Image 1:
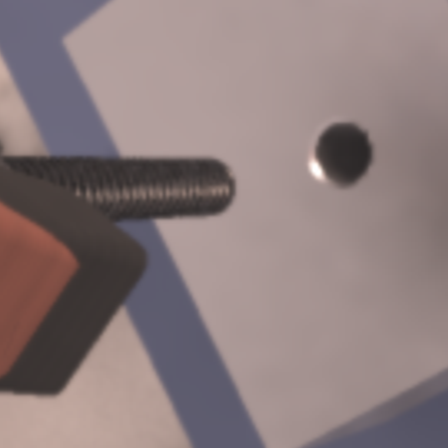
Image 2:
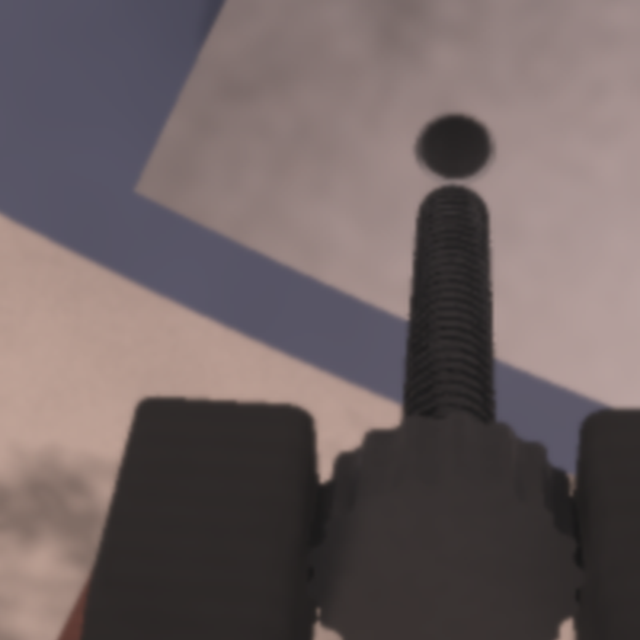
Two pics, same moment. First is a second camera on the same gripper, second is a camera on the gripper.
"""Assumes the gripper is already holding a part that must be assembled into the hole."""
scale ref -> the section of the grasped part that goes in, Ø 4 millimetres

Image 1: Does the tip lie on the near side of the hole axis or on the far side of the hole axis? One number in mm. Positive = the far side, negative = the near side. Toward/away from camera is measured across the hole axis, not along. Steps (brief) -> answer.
Image 1: tip at (211, 187), hole at (341, 152)
Image 2: tip at (453, 215), hole at (455, 149)
Let g be the gap along the axis, d the offset away from image 1's camera, and s the offset downward in image 1
s ≈ 2.7 mm
In image 1 it looks 8.4 mm out along the axis: 0.42 g + 0.91 d - 0.03 s = 8.4
In image 2 it looks 3.6 mm out along the axis: 0.39 g - 0.48 d - 0.79 s = 3.6
Solving: g = 16.7 mm, d = 1.6 mm
Answer: 1.6

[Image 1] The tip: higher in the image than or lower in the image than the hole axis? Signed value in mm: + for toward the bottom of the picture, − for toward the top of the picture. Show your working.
Tip at (211, 187), hole at (341, 152)
Gap along the axis ≈ 16.8 mm
Pushed straight in, it lands at (322, 187)
Its miss has a component of 35.2 px toward the bottom of the picture
Scale that way ≈ 13.11 px/mm
Offset = 35.2 / 13.11 = 2.7 mm
Answer: 2.7
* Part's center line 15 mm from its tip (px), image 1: (79, 190)
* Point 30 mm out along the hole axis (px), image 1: (119, 142)
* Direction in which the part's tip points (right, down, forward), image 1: [0.60, -0.17, 0.78]
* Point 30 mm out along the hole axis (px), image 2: (453, 392)
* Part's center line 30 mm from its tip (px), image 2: (445, 566)
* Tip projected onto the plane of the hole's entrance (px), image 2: (454, 106)

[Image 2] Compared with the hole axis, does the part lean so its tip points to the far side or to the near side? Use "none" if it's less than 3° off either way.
none

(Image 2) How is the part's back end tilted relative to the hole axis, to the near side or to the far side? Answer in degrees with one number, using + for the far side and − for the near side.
0
